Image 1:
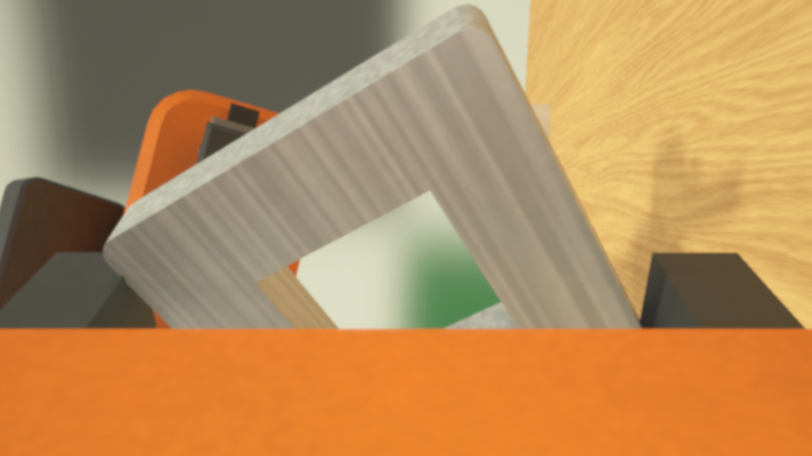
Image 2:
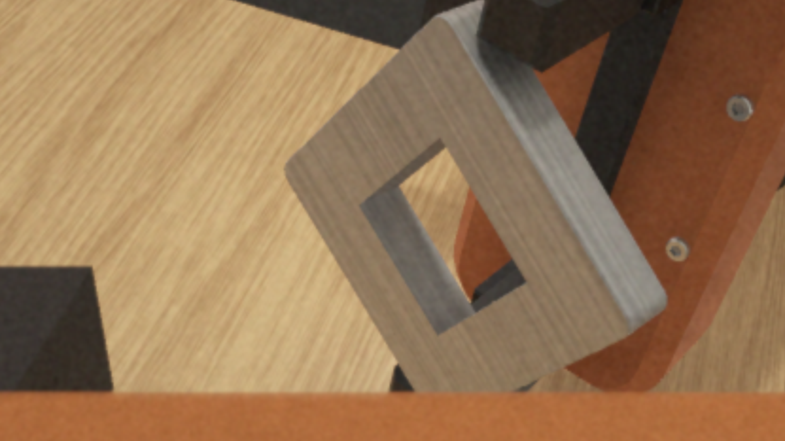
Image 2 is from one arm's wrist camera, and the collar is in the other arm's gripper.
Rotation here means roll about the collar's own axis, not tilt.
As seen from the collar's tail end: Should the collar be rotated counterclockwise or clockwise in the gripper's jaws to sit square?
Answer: clockwise
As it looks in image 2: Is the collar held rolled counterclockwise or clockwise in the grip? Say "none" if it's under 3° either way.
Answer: clockwise
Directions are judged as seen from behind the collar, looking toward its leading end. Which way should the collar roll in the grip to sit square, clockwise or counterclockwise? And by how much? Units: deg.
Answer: clockwise, 30.6°
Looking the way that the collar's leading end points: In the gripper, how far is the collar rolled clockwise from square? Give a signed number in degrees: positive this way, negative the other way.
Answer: -30.6
